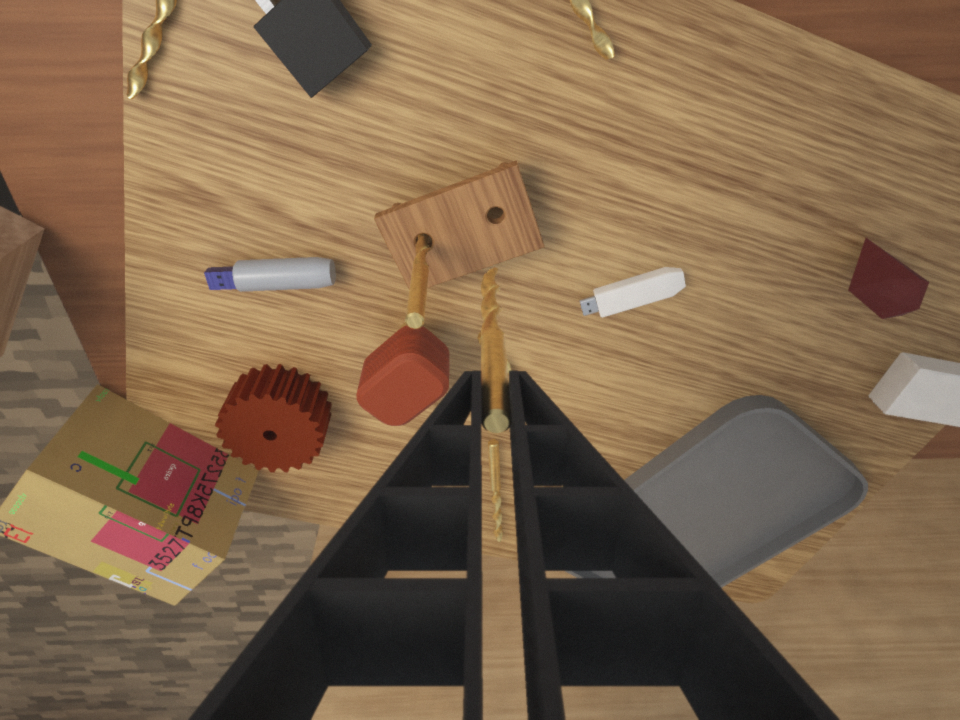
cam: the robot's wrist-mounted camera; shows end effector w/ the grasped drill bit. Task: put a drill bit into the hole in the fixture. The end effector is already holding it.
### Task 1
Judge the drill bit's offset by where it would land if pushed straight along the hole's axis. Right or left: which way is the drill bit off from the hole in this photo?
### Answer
It's off to the left.

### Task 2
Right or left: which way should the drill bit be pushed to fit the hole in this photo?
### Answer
It should be pushed to the right.

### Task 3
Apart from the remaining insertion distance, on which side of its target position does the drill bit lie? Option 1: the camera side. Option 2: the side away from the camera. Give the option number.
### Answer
1

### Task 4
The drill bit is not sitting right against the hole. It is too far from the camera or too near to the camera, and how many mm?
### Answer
Too near to the camera, by 1.4 mm.

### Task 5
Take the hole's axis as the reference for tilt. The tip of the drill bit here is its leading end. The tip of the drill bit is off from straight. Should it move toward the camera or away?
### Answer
toward
